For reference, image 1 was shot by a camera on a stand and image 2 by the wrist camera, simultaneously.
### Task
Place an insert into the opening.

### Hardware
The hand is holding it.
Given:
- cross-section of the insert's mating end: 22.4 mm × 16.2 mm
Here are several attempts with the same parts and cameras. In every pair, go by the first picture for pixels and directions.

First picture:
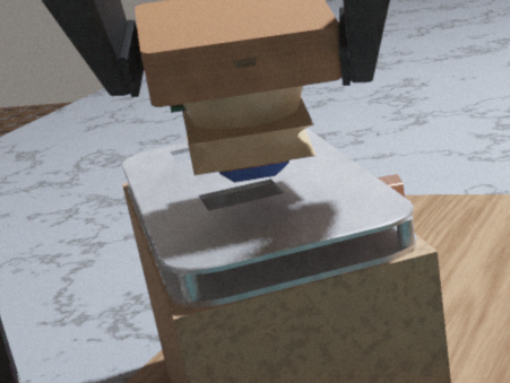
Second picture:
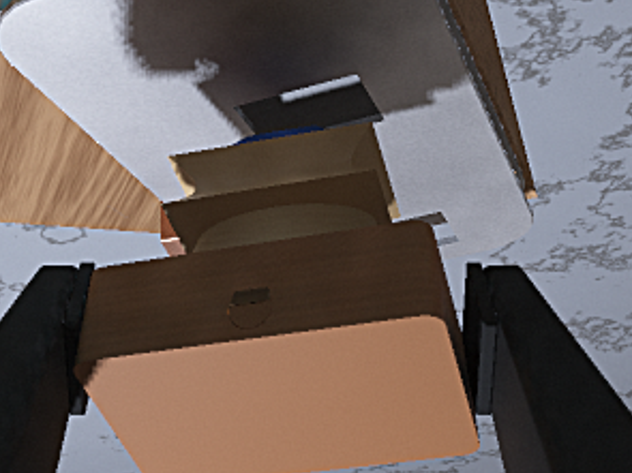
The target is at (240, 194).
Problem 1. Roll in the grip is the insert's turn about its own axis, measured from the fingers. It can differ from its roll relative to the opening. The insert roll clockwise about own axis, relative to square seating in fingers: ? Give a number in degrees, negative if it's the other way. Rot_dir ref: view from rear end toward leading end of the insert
-15

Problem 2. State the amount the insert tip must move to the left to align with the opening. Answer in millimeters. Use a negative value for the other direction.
+5.2

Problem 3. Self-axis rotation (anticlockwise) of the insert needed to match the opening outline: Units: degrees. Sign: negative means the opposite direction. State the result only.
+6
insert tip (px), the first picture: (252, 172)
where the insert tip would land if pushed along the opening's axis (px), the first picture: (256, 191)
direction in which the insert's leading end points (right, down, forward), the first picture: [0.06, 0.80, 0.59]

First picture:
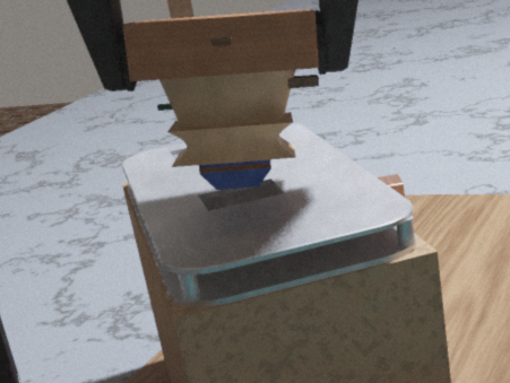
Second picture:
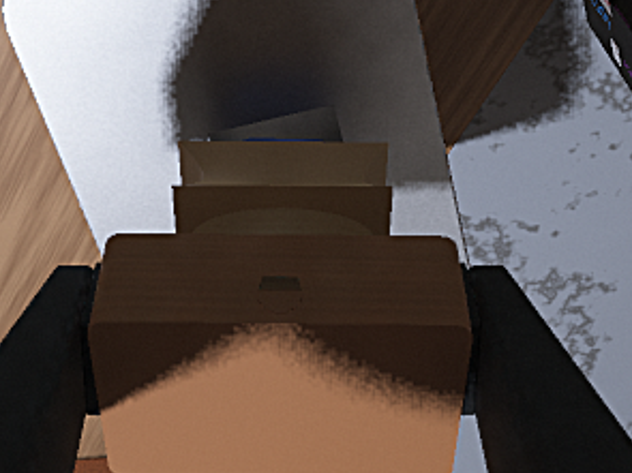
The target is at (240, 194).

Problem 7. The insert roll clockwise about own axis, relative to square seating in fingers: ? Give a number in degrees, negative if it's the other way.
0

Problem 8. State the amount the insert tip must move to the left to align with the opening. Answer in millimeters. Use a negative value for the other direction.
-0.3

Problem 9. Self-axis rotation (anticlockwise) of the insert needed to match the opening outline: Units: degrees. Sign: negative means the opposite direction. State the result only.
+13
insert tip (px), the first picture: (238, 185)
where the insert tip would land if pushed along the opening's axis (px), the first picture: (240, 197)
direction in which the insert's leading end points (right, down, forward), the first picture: [0.07, 0.96, 0.29]

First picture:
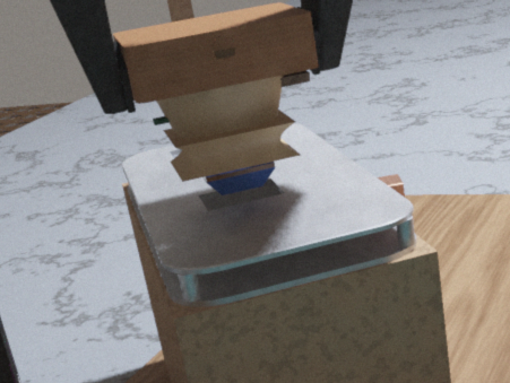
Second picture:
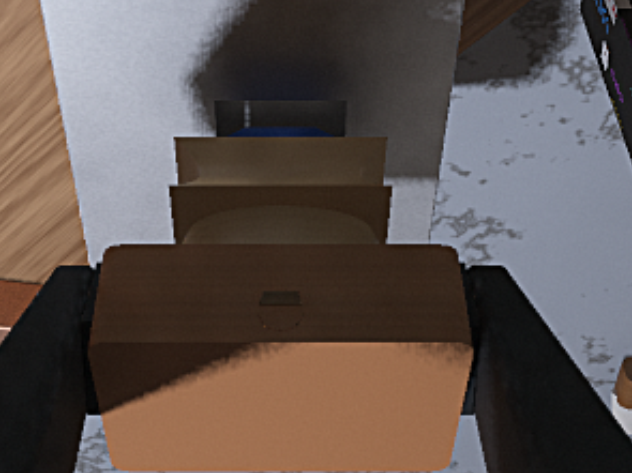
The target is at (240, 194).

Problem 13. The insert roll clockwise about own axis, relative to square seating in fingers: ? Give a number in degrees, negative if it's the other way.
0

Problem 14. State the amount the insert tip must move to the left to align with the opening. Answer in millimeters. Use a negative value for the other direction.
0.0

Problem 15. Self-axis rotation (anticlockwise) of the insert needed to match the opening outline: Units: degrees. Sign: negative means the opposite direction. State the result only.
0
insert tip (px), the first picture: (239, 187)
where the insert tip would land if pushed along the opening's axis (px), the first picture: (240, 194)
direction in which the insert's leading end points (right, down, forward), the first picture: [0.14, 0.91, 0.39]

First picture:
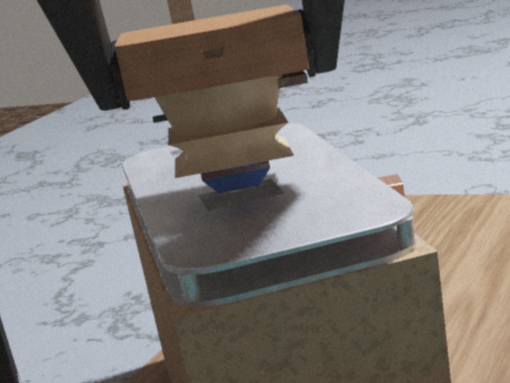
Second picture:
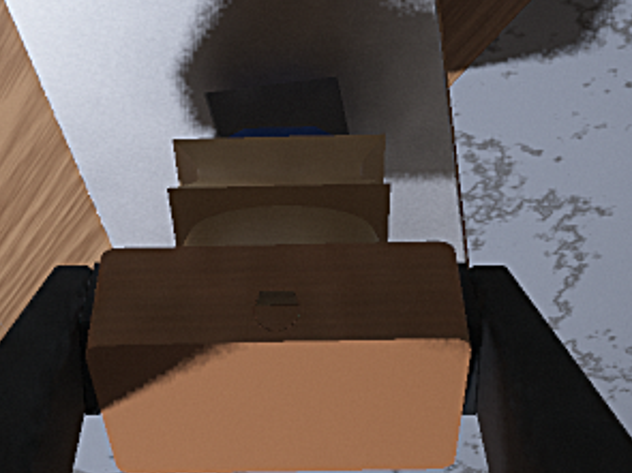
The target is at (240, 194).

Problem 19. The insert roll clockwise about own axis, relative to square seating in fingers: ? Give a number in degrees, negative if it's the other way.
-2

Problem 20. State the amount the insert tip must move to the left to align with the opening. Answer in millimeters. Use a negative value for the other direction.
-0.4

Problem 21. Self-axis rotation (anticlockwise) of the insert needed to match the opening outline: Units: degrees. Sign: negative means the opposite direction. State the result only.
+8
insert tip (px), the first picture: (238, 185)
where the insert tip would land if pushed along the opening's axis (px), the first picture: (238, 189)
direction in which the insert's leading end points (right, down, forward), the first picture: [0.15, 0.92, 0.36]

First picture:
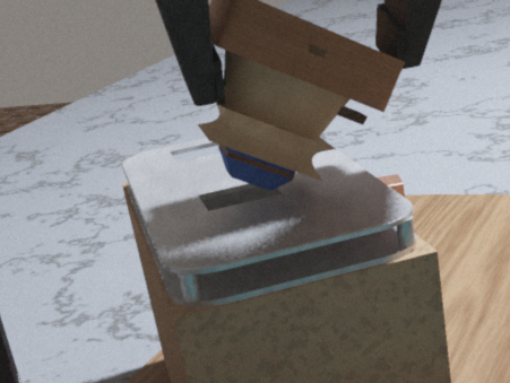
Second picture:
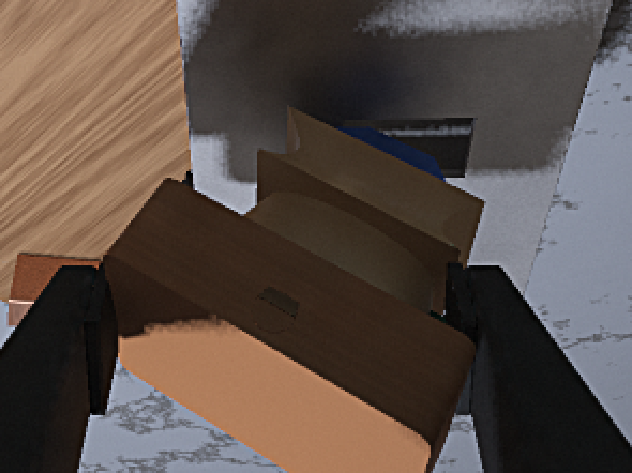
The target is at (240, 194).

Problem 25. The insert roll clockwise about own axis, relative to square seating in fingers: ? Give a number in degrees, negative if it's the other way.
+2

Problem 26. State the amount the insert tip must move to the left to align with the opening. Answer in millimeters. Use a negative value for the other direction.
+3.2

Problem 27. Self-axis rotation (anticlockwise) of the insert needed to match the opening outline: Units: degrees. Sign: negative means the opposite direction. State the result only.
+2
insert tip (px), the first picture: (248, 180)
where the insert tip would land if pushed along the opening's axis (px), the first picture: (251, 196)
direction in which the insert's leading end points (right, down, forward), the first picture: [-0.37, 0.90, 0.22]

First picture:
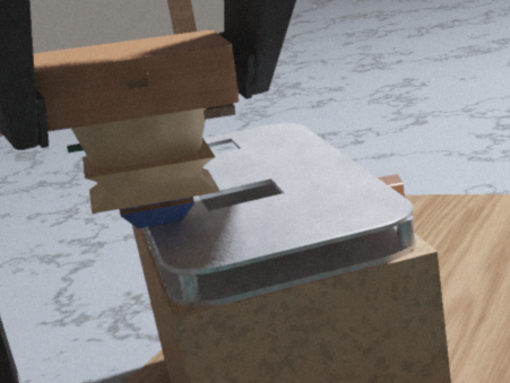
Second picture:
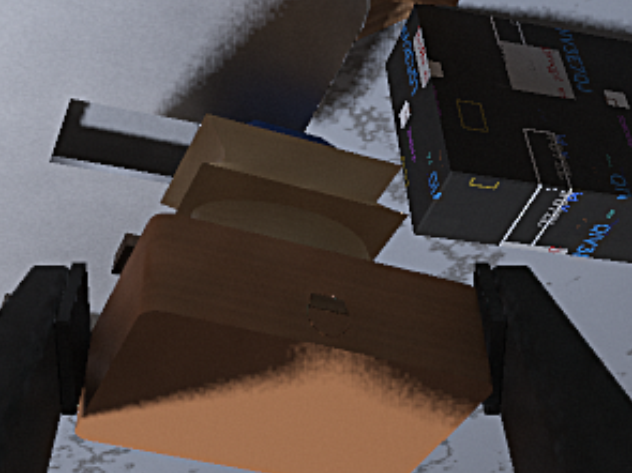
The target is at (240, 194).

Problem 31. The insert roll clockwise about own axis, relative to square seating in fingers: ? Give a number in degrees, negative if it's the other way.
+22

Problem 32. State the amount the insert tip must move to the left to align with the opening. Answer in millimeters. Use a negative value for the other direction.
-27.3

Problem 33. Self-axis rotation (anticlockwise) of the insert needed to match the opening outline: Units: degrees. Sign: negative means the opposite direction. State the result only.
+2
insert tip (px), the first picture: (158, 220)
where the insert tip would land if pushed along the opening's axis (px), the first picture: (158, 221)
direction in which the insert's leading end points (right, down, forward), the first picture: [0.10, 0.92, 0.38]
